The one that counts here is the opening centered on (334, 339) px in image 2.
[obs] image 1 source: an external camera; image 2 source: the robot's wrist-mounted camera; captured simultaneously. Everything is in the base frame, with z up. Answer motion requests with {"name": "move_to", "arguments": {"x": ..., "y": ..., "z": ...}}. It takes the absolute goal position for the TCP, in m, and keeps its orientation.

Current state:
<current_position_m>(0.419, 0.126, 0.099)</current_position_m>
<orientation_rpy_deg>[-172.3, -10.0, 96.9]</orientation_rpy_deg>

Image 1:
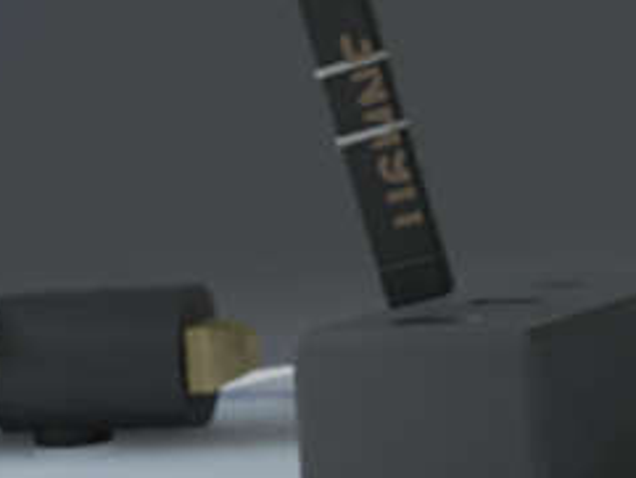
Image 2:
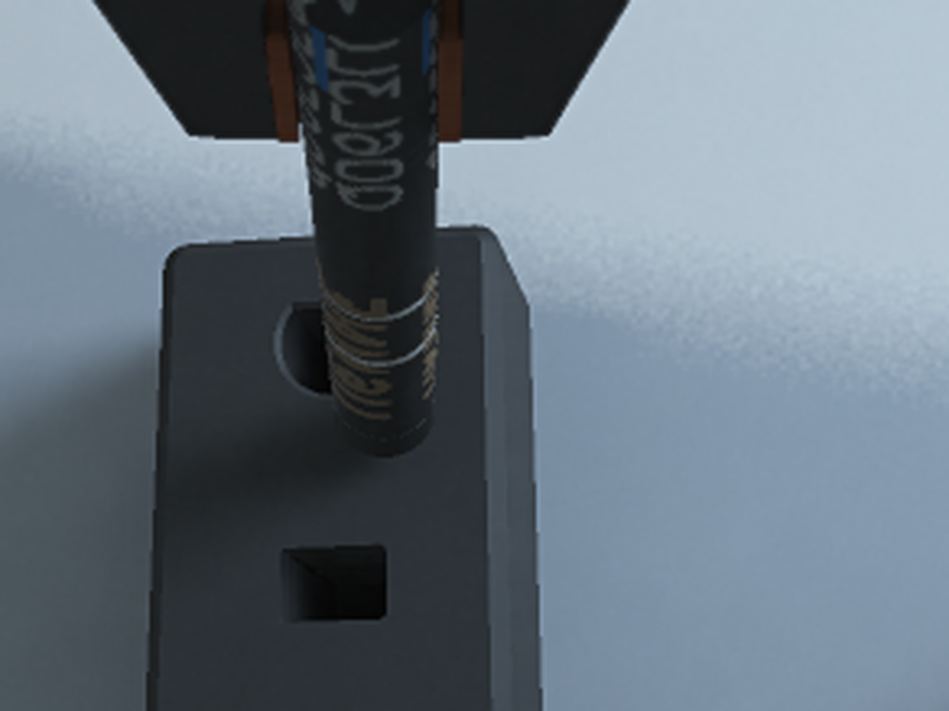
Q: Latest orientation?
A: [-172.3, -10.0, 96.9]

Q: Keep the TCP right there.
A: {"name": "move_to", "arguments": {"x": 0.419, "y": 0.126, "z": 0.099}}
